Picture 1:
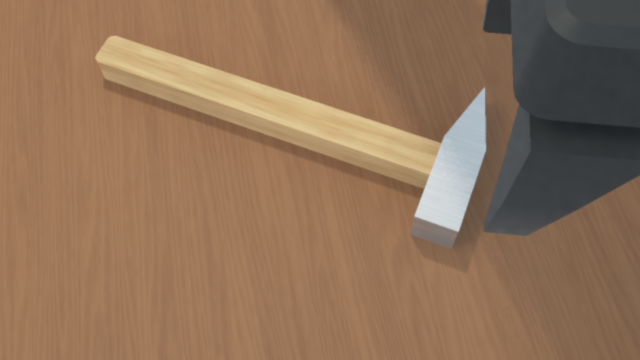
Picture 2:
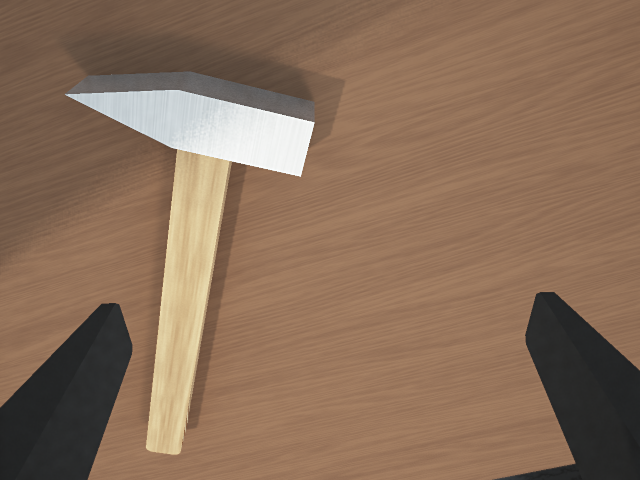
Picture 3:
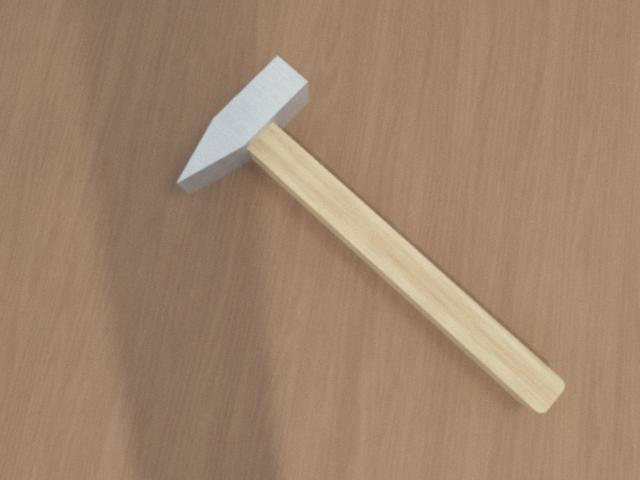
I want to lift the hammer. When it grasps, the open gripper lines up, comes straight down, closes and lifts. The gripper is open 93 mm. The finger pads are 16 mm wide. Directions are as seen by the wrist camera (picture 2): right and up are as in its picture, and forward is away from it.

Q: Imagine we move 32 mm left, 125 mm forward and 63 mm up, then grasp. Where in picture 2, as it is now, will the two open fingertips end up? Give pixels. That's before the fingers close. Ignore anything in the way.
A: (157, 149) and (353, 143)

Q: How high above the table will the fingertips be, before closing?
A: 5 mm

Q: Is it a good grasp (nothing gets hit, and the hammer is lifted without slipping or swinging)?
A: Yes.
